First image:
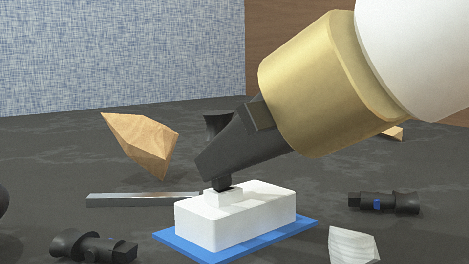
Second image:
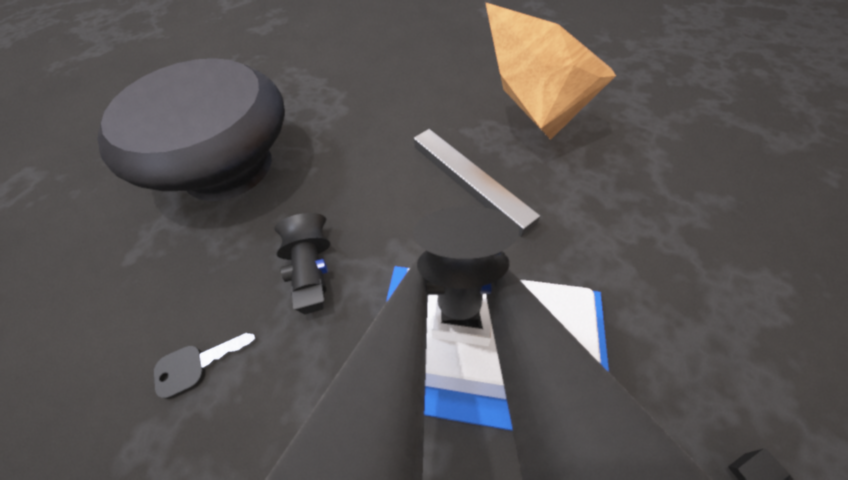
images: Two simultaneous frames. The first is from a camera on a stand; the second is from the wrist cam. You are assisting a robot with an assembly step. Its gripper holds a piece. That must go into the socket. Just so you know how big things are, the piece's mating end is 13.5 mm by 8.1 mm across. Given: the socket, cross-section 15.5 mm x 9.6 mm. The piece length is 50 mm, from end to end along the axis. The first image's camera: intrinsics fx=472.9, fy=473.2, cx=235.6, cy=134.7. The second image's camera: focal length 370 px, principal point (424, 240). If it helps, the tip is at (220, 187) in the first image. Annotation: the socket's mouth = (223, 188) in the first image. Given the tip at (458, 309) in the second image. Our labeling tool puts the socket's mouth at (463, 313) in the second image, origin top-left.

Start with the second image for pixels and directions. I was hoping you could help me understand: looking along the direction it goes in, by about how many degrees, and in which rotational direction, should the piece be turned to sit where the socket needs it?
11° clockwise
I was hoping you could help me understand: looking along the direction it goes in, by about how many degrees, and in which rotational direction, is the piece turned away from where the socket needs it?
11° counterclockwise
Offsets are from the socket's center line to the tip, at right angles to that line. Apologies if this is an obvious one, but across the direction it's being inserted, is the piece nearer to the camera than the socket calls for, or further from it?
further
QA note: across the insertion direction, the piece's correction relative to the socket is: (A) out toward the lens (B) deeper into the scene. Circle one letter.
A
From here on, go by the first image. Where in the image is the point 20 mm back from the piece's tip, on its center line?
(219, 157)
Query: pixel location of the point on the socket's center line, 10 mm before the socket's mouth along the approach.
(222, 174)
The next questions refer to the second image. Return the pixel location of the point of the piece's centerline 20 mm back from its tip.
(461, 284)
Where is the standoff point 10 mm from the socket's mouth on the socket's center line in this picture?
(464, 302)
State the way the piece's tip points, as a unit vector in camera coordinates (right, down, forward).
[0.04, 0.56, 0.83]
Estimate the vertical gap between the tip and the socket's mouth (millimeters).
1
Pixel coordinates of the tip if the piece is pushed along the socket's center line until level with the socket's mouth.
(458, 311)
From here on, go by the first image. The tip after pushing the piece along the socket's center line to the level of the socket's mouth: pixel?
(220, 189)
